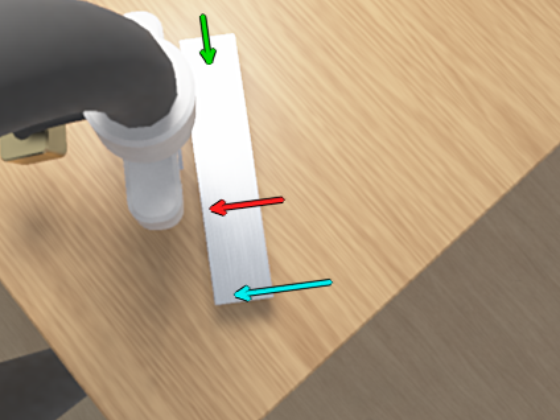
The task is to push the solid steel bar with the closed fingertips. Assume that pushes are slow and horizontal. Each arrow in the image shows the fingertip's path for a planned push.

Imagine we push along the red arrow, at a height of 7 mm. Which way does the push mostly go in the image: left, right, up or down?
left

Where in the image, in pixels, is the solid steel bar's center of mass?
(224, 166)

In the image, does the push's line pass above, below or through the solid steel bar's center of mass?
Below it

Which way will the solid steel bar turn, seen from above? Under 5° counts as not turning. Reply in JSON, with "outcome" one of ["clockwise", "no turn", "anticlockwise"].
{"outcome": "clockwise"}
